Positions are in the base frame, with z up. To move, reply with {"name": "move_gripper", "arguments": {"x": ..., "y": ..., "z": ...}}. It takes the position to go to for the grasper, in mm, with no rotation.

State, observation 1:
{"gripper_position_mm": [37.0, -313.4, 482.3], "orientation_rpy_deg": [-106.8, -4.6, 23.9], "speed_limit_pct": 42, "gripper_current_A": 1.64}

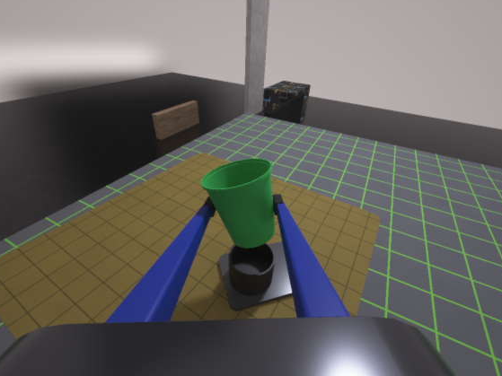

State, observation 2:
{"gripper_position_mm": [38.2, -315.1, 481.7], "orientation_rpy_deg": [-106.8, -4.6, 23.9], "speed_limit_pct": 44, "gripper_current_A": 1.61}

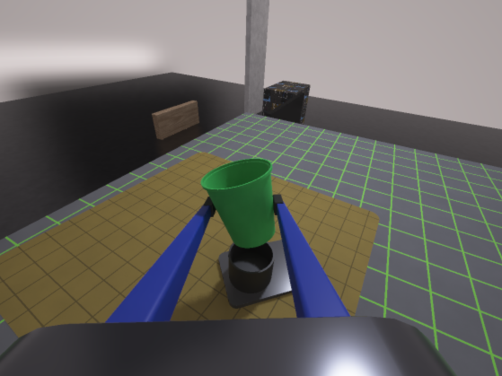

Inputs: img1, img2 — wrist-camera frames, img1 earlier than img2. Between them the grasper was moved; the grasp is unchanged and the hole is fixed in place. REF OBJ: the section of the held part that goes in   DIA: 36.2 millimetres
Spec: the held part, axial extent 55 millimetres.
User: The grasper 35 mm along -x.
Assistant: {"name": "move_gripper", "arguments": {"x": 3.2, "y": -315.1, "z": 481.7}}
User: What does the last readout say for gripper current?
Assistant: 1.61 A
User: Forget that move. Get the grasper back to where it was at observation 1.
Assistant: {"name": "move_gripper", "arguments": {"x": 37.0, "y": -313.4, "z": 482.3}}
